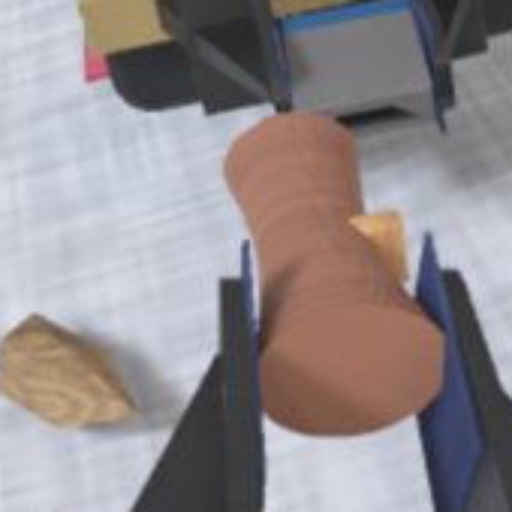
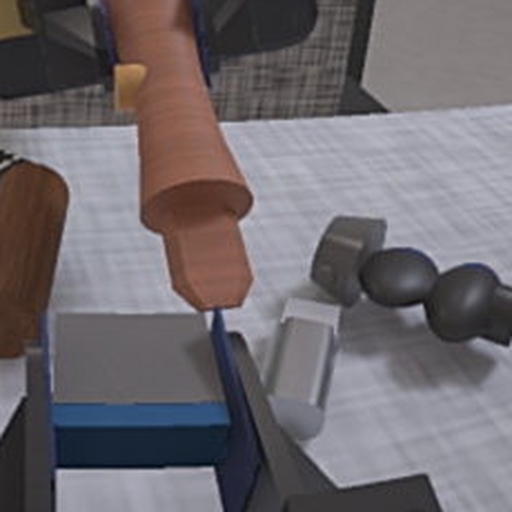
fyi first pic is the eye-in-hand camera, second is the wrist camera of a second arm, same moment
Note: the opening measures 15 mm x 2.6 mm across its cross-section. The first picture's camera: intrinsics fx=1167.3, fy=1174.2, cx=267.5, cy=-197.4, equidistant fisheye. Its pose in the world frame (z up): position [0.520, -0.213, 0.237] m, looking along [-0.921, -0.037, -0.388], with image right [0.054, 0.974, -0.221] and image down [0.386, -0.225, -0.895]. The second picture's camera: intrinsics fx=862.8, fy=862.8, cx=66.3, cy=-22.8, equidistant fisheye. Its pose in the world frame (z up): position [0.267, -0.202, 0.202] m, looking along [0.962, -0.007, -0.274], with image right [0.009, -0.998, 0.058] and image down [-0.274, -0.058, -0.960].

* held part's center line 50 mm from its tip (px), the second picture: (168, 93)
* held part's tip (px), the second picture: (220, 308)
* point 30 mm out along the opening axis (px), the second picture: (119, 237)
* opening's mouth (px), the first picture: (366, 118)
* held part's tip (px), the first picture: (278, 117)
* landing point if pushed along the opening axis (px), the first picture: (278, 115)
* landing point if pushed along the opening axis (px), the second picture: (220, 310)
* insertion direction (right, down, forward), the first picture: [-0.07, -0.43, 0.90]
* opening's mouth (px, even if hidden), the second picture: (128, 333)
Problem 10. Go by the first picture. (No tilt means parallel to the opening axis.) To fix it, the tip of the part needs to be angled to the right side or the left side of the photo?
It needs to be angled to the right side.
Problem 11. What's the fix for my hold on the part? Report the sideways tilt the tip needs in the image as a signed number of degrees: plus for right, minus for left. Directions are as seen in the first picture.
4°
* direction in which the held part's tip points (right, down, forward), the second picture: [0.07, 0.56, -0.82]
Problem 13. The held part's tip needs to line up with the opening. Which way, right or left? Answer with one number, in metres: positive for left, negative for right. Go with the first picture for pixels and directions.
-0.0140
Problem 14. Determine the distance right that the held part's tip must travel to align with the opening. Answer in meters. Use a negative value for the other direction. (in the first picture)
0.0140
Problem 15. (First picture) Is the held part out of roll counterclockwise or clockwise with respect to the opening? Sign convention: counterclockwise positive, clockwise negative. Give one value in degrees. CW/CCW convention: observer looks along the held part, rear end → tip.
-4
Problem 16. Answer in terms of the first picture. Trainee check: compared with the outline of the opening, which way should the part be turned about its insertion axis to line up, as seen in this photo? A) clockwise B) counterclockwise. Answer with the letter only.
B
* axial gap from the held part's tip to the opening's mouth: 0.0005 m
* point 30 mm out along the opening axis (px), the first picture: (394, 254)
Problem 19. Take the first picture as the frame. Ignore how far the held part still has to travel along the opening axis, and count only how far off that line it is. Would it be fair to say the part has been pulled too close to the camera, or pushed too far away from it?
pulled
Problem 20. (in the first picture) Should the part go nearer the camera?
No
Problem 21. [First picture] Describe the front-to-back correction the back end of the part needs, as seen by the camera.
Leaning away from the camera
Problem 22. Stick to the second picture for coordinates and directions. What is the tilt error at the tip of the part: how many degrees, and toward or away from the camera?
22° away from the camera
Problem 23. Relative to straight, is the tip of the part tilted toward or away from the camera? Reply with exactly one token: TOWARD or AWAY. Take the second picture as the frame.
AWAY
